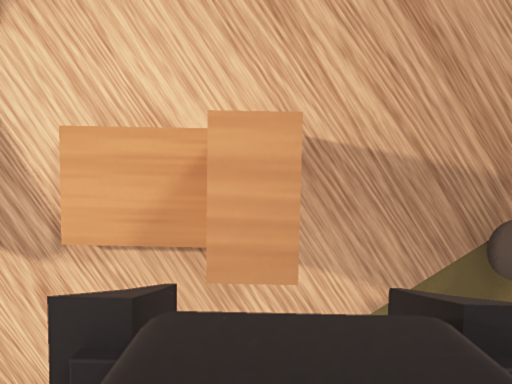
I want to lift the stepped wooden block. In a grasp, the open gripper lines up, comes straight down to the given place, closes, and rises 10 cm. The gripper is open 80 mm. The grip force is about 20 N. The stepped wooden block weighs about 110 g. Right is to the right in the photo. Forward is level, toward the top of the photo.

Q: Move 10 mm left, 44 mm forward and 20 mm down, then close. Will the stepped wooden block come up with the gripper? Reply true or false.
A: true
